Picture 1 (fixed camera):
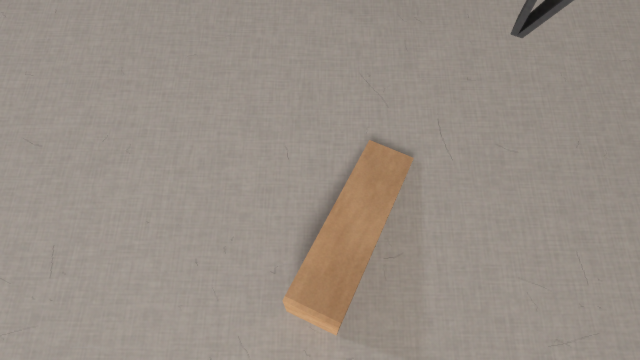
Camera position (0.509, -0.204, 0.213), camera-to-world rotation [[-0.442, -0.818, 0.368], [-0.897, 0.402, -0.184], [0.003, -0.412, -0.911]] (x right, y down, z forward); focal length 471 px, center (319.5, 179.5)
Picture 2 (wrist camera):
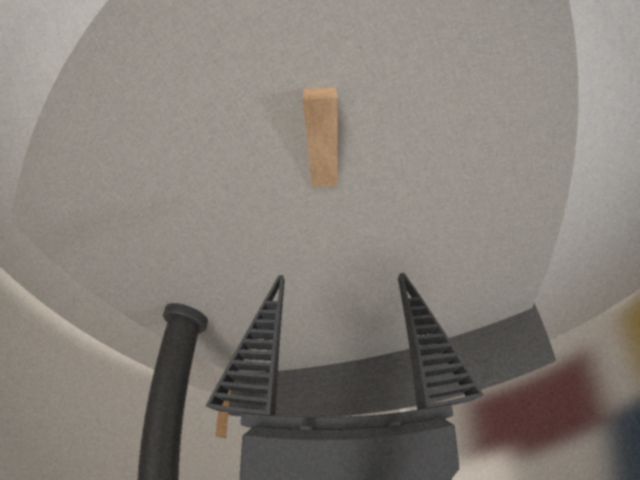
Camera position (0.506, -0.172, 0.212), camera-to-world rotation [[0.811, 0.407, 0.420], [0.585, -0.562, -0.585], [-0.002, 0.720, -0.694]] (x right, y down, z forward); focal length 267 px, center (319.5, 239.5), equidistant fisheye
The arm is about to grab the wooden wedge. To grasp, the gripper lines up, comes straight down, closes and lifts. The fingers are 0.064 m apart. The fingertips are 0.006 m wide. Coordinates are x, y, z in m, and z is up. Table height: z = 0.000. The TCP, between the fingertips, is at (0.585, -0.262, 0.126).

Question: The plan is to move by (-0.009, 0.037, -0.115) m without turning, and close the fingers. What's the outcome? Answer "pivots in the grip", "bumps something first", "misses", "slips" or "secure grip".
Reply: bumps something first

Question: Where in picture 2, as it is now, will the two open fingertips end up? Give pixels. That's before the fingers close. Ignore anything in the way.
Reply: (313, 131) and (392, 132)

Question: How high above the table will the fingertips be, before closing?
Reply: 0.011 m

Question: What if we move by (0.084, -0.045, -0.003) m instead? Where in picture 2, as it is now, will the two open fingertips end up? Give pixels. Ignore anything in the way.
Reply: (346, 334) and (420, 330)

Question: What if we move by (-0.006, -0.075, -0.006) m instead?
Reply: (230, 313) and (313, 315)
